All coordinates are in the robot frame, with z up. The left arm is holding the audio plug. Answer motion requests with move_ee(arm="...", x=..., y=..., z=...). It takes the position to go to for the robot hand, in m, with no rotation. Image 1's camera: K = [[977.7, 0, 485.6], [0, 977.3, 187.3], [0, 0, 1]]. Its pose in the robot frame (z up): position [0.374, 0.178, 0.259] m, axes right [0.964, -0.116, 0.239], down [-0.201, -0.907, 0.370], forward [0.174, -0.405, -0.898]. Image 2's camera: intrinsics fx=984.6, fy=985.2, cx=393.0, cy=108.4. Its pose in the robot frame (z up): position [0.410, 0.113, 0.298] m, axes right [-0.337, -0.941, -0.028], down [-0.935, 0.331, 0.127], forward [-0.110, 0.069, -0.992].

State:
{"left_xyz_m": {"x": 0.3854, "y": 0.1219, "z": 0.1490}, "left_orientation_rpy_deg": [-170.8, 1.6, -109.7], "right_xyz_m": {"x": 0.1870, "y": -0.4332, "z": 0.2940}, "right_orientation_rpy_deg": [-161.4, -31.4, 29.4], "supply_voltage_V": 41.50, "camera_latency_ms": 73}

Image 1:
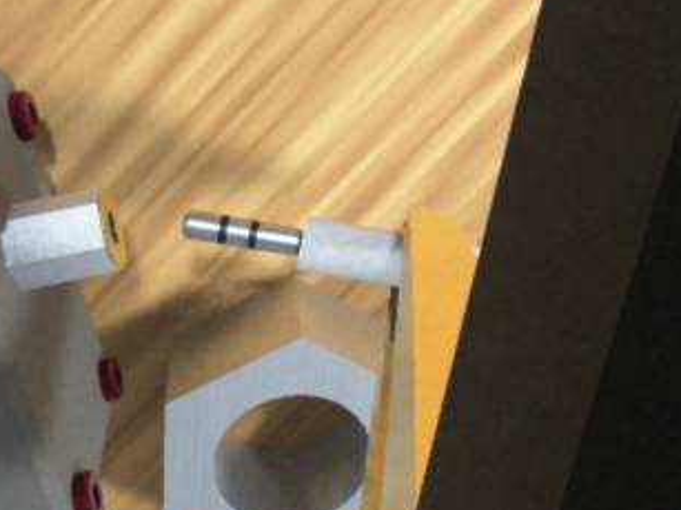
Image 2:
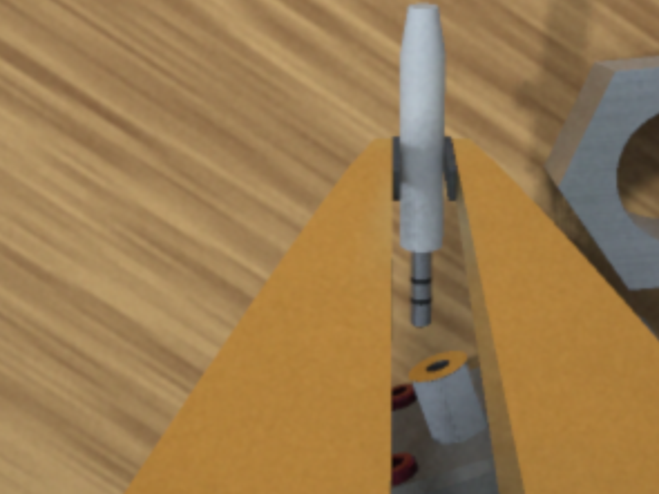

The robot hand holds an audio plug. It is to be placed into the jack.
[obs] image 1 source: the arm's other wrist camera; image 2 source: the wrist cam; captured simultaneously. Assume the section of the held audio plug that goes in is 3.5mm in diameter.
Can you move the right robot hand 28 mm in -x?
move_ee(arm="right", x=0.1590, y=-0.4332, z=0.2940)
